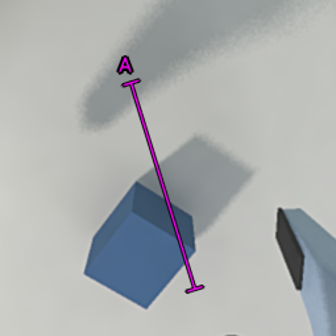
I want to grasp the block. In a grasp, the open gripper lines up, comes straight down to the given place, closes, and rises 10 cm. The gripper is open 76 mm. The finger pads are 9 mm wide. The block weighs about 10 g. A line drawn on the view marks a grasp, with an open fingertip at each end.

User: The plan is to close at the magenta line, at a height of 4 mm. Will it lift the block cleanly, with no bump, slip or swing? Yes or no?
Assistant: No
